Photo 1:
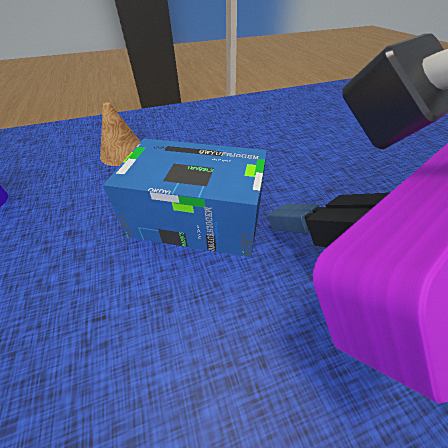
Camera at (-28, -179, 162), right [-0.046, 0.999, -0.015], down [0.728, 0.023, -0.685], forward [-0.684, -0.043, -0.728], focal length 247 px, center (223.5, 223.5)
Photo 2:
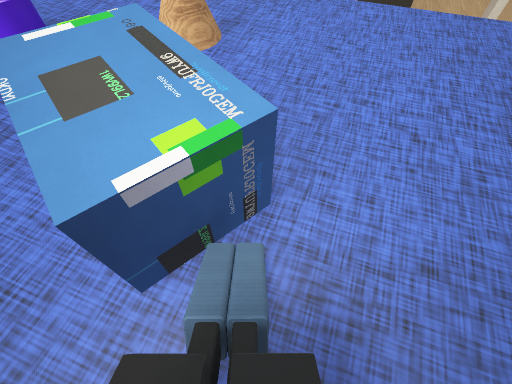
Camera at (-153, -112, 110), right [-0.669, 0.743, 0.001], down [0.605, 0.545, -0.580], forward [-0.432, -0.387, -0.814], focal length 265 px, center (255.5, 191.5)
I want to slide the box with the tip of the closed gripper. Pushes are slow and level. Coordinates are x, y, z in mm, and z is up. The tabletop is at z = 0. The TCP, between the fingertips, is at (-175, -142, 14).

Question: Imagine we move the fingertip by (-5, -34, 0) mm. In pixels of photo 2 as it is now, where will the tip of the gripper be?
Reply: (187, 200)

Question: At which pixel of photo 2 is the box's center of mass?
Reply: (138, 131)

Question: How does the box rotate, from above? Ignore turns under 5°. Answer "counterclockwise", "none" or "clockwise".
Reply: none

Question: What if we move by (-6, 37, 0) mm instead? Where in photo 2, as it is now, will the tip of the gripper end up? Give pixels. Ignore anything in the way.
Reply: (331, 318)
